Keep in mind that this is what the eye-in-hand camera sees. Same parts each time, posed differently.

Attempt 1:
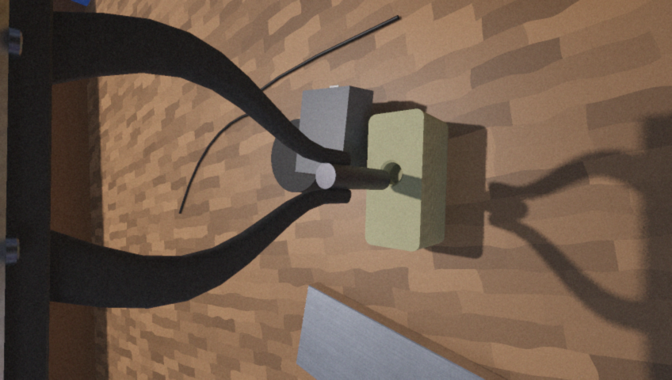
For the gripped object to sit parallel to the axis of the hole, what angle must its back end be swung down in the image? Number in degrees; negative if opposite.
0.0
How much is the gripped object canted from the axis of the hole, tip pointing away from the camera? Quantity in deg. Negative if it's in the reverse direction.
0.0
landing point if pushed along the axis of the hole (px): (389, 180)
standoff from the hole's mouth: 9.2 mm

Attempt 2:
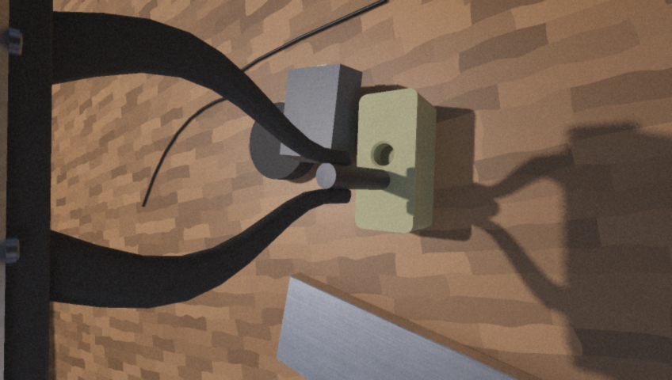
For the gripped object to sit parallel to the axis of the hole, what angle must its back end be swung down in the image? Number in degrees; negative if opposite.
-1.4
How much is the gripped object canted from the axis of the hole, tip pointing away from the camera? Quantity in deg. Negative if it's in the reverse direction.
-5.6
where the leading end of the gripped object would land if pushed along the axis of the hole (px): (383, 180)
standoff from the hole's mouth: 2.8 mm

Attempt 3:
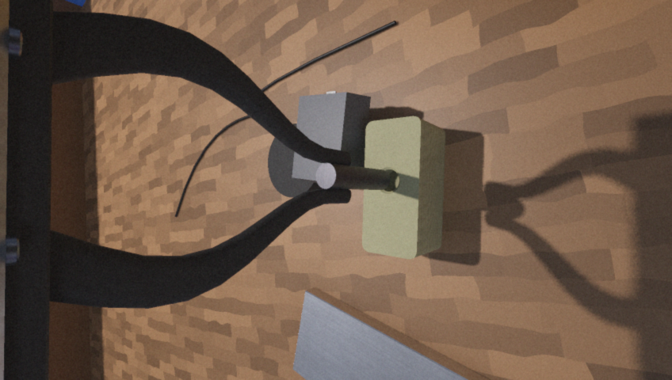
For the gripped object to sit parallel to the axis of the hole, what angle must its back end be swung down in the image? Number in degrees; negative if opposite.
0.0
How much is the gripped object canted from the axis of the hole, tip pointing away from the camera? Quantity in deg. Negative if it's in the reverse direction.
0.0
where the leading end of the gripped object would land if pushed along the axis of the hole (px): (388, 180)
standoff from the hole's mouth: 7.6 mm

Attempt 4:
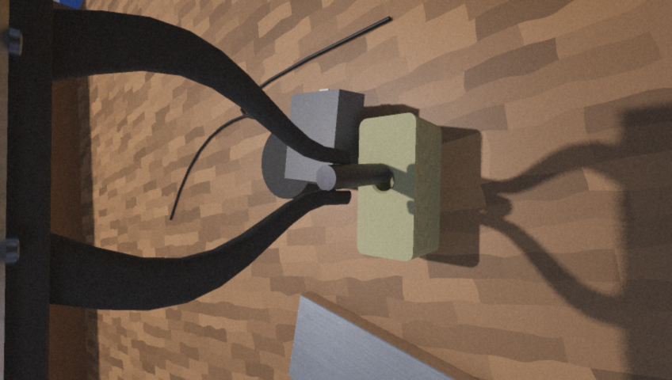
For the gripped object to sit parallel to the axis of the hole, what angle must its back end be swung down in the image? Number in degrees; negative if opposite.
-5.4
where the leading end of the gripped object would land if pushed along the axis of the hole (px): (381, 173)
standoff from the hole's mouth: 0.7 mm

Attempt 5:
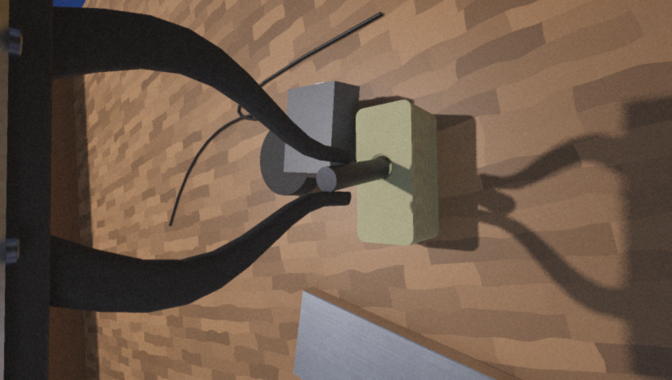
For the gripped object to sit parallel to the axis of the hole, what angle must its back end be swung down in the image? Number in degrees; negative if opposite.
-9.4
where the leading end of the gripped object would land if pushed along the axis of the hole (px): (382, 169)
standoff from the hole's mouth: 2.6 mm

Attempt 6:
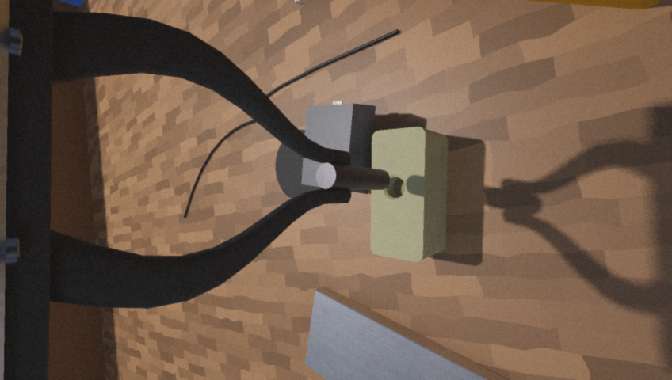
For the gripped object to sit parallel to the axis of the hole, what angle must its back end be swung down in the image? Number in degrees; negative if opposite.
+2.0
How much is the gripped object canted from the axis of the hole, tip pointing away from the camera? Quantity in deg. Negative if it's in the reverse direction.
0.0
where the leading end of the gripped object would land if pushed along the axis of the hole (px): (396, 179)
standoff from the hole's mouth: 18.0 mm

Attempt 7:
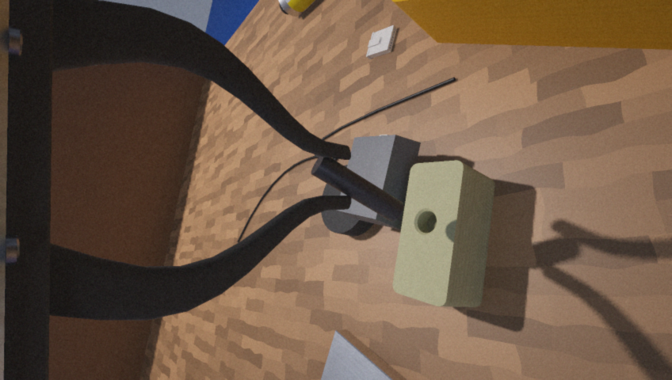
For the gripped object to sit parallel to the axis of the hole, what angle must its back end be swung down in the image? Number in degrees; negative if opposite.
+13.0
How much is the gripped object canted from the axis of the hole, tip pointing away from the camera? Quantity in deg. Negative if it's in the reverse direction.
-19.5
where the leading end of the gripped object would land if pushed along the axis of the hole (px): (428, 221)
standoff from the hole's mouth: 27.3 mm

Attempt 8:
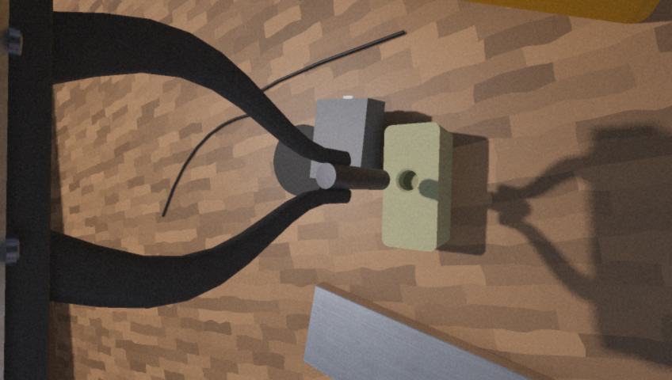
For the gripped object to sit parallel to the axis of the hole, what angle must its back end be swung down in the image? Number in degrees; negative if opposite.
+0.7
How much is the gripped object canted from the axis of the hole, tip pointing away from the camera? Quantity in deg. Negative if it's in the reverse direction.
-6.8
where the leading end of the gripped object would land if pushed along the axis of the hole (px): (399, 180)
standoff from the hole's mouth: 28.4 mm
